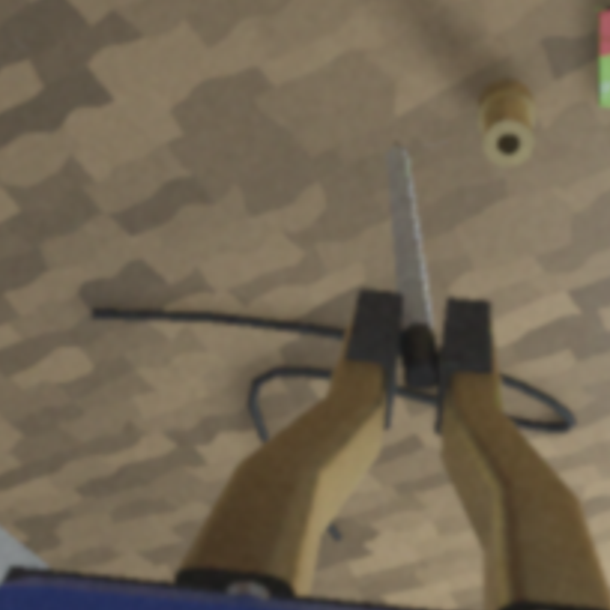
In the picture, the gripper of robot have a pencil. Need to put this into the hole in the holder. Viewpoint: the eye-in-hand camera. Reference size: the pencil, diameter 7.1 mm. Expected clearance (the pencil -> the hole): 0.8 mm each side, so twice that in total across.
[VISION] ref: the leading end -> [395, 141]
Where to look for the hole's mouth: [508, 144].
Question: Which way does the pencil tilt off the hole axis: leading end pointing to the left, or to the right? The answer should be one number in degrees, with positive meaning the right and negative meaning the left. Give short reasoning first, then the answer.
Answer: Leading end at [395, 141]
50 mm back along its center line: [401, 192]
If it were straight, that would be at [380, 218]
The difference has a component of 20.4 px to the right
At about 3.47 px/mm, that's 20.4 / 3.47 = 5.9 mm
Its back end leans asin(5.9 / 50) = 7° that way, so its leading end points to the left
=> -7
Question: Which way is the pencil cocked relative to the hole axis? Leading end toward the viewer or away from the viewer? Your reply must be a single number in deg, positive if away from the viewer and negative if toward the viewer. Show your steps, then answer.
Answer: If it were straight, the pencil would be seen about 27° from end-on
It's seen about 17° from end-on
Its back end leans 27 - 17 = 10° toward the viewer, so its leading end points away from the viewer
=> 10
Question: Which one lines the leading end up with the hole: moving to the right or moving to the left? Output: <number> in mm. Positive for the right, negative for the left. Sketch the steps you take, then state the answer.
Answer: Leading end at [395, 141], hole at [508, 144]
Gap along the axis ≈ 2.5 mm
Pushed straight in, it lands at [396, 138]
Its miss has a component of 112.4 px to the left
Scale that way ≈ 2.91 px/mm
Offset = 112.4 / 2.91 = 38.6 mm
=> 38.6
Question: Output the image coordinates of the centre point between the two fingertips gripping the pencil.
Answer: [421, 329]
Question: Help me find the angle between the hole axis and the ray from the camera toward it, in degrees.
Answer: 26 degrees
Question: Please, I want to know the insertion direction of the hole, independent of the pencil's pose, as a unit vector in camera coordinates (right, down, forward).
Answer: [0.07, -0.59, 0.81]
